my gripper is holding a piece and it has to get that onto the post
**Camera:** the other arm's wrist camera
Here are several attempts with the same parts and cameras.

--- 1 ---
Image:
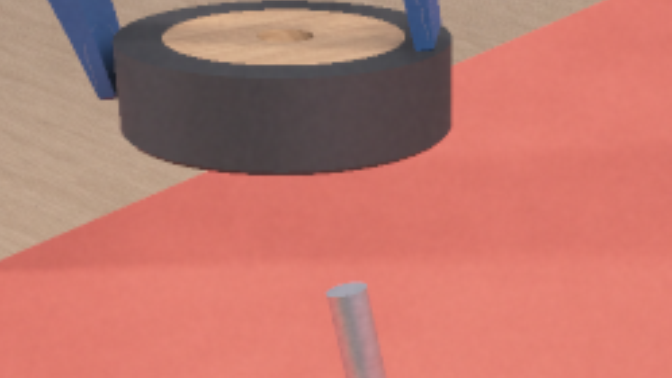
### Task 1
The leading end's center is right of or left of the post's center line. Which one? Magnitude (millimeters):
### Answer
Left, 3.3 mm

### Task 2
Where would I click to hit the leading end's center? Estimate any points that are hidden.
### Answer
[289, 126]

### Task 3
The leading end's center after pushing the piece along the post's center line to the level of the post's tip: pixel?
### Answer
[328, 297]

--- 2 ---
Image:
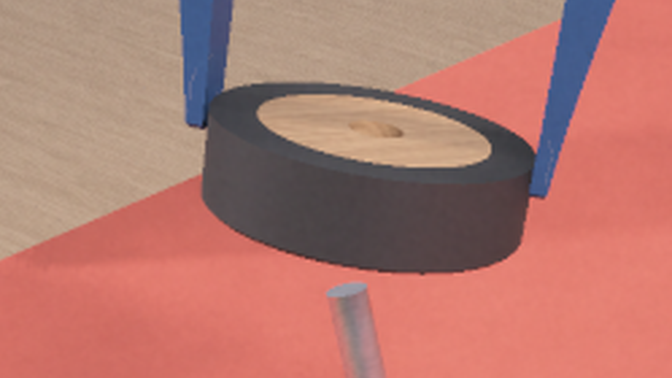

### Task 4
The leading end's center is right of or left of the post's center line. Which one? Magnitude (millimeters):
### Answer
Right, 5.3 mm

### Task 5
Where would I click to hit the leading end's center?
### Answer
[363, 215]

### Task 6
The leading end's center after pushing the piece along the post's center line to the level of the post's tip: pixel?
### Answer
[379, 292]

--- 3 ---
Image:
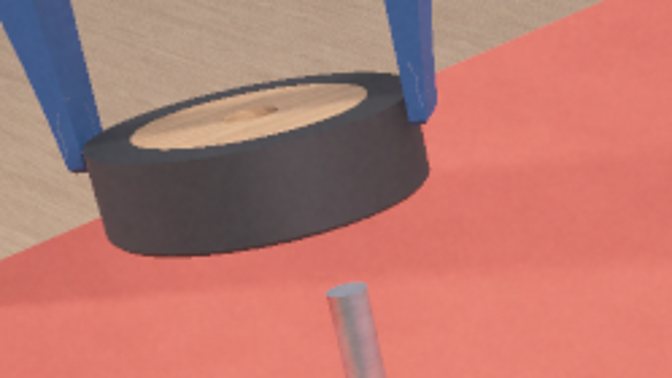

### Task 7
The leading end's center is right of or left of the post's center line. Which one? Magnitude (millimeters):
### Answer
Left, 8.8 mm

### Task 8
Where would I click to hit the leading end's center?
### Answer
[270, 203]

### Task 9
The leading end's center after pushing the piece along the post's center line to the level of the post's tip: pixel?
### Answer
[296, 311]

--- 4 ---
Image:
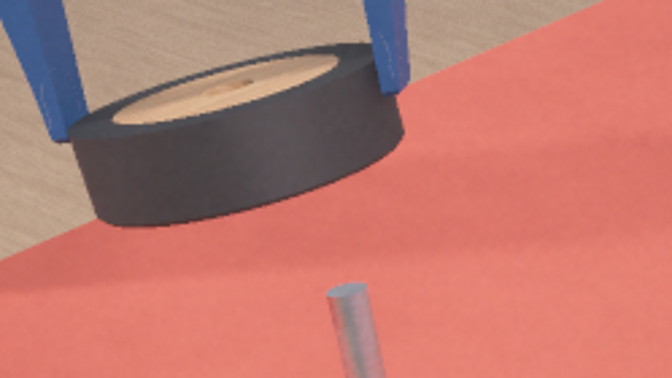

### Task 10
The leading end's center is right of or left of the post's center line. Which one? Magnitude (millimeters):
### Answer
Left, 10.7 mm

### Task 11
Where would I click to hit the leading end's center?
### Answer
[252, 174]

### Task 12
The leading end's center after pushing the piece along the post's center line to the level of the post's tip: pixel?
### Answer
[282, 295]

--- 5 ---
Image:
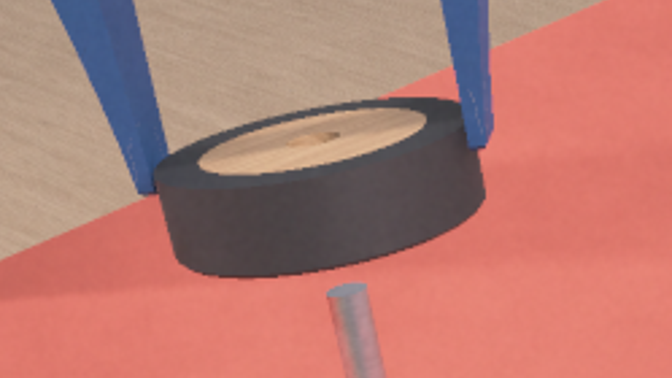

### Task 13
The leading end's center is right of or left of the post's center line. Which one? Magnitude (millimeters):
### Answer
0.0 mm

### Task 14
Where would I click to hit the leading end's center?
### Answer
[332, 225]

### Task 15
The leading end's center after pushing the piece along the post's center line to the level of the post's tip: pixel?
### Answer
[346, 289]

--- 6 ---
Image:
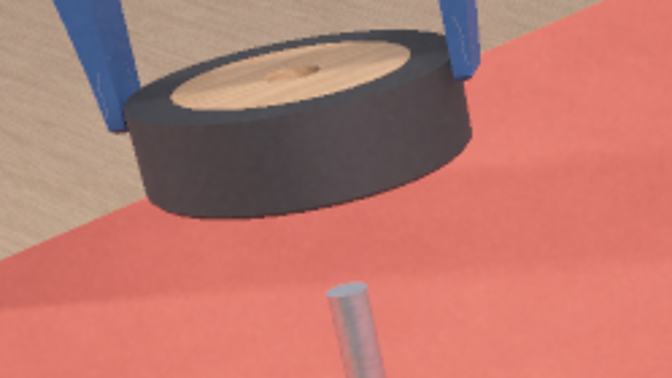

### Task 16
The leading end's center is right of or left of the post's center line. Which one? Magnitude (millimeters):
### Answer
Left, 1.1 mm

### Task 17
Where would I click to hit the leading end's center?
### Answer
[311, 163]

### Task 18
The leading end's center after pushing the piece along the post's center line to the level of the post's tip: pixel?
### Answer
[342, 303]

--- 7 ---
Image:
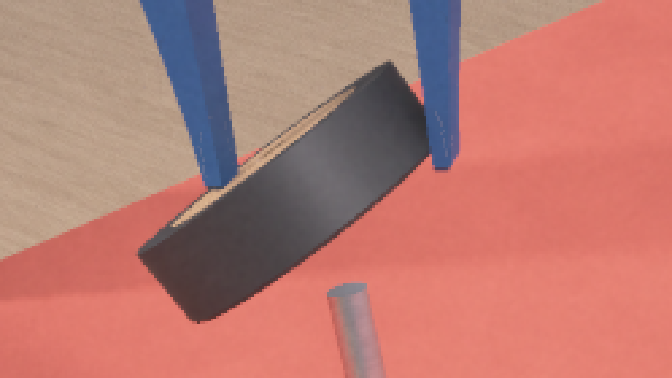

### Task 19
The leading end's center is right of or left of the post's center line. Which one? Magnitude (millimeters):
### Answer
Left, 2.3 mm

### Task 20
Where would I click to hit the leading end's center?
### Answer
[318, 228]

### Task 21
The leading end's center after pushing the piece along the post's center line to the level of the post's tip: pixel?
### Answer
[333, 292]

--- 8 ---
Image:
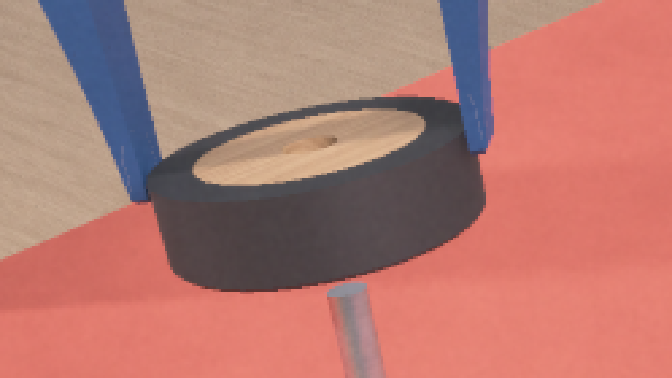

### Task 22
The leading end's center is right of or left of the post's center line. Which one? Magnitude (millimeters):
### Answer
Left, 0.6 mm

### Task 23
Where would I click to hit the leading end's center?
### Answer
[329, 231]

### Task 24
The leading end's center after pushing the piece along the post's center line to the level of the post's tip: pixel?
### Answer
[345, 299]
